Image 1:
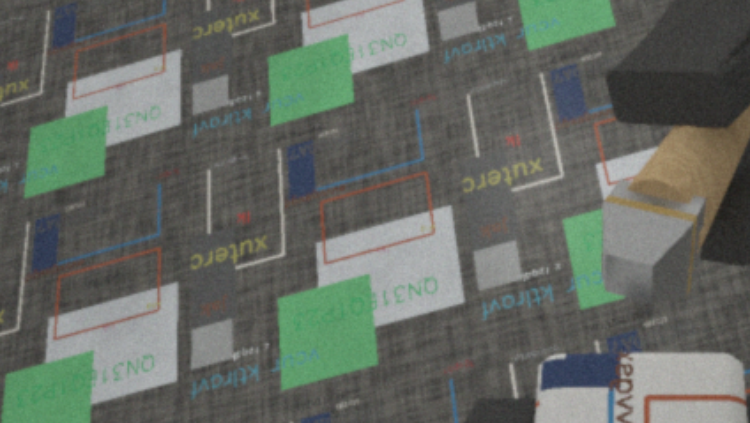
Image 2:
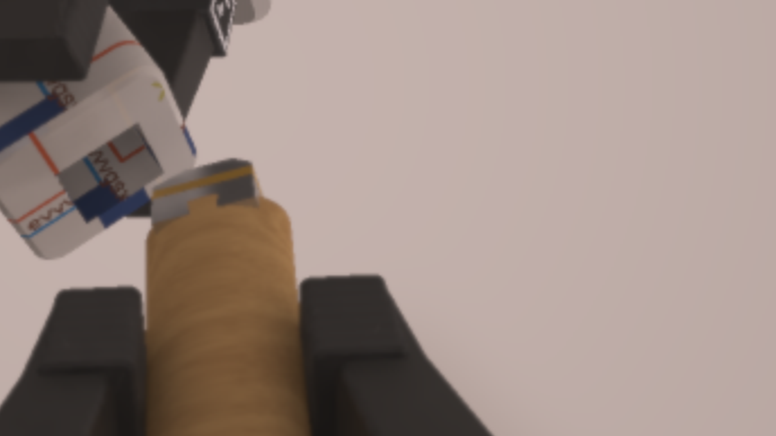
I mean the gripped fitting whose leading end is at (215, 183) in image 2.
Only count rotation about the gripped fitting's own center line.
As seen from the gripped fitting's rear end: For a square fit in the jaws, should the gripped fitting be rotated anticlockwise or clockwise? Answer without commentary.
clockwise
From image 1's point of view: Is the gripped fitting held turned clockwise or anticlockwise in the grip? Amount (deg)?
clockwise, 15°
